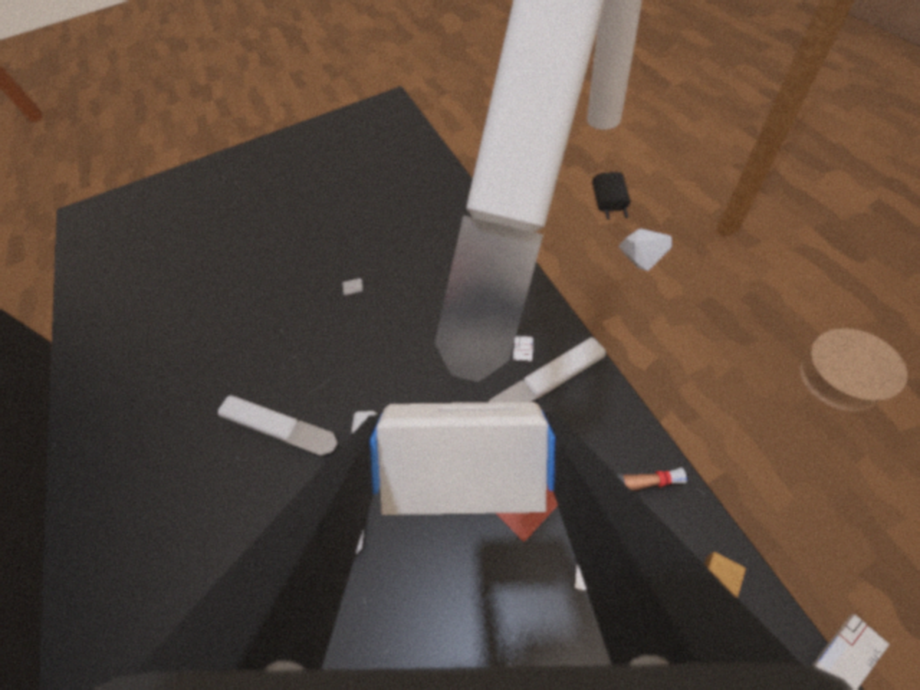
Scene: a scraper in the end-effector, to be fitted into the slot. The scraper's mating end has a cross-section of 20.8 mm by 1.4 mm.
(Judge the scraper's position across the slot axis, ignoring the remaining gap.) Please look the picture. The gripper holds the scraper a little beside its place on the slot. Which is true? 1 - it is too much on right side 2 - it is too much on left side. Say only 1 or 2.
2
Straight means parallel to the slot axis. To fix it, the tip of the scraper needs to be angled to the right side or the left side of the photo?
It needs to be angled to the right side.
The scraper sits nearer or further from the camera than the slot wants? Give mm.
Nearer, 5 mm.
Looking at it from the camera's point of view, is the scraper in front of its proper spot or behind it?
front
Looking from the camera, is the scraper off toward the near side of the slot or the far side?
Near side
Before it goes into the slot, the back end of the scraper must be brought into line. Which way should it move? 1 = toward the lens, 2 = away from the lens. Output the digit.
2
